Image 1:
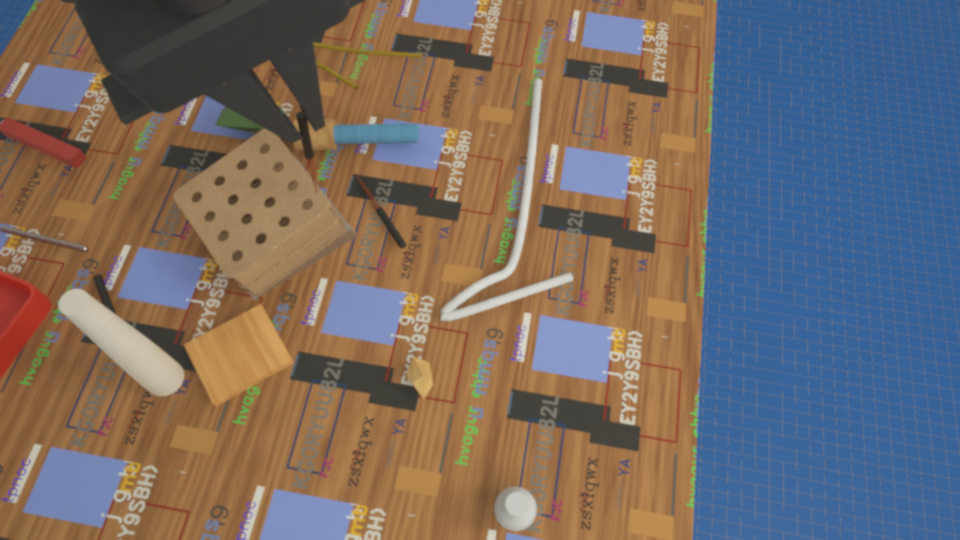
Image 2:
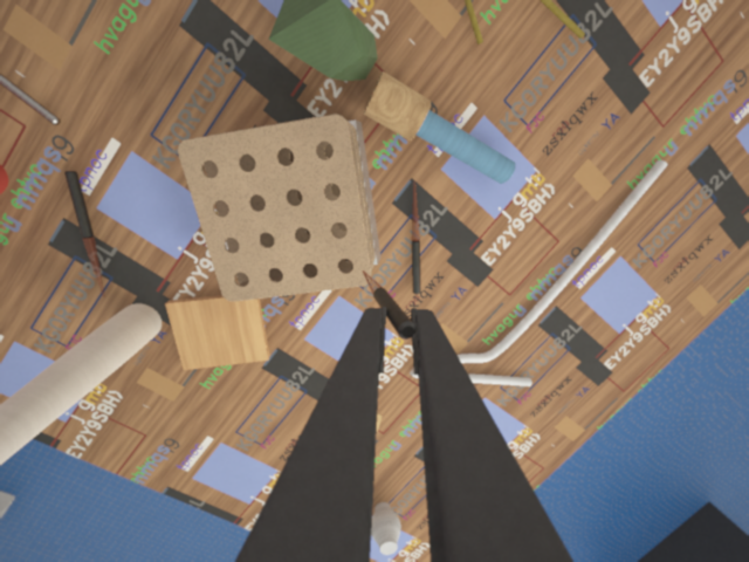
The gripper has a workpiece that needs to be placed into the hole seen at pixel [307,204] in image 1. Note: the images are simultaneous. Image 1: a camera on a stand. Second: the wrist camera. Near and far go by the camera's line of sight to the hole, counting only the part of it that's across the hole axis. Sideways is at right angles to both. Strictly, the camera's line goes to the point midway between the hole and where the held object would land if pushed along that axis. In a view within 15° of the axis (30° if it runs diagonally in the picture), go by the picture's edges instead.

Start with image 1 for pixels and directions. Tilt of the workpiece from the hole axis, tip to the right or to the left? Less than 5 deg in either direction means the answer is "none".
left
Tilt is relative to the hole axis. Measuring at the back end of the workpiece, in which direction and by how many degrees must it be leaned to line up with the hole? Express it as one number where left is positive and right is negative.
+15.1°
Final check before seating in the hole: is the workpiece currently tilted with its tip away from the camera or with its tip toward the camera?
It is tilted with its tip 1.6° toward the camera.
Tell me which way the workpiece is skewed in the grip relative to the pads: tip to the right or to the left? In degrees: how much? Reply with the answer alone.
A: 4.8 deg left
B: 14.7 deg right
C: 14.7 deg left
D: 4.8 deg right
C
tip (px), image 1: [316, 193]
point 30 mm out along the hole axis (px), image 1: [291, 184]
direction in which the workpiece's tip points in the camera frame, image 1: [-0.08, 0.51, 0.86]
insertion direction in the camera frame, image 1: [0.12, 0.34, 0.93]
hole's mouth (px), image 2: [345, 266]
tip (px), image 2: [363, 271]
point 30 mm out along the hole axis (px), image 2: [337, 285]
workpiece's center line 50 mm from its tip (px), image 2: [385, 301]
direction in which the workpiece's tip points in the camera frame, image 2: [-0.21, -0.26, 0.94]
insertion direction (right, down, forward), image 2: [0.05, -0.33, 0.94]
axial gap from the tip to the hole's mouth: 7.0 mm
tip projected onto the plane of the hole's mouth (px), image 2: [364, 267]
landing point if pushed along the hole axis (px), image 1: [320, 197]
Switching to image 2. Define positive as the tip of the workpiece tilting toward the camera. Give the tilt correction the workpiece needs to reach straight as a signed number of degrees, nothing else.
8.5
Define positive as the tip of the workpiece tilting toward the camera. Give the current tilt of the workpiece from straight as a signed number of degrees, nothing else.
-8.5
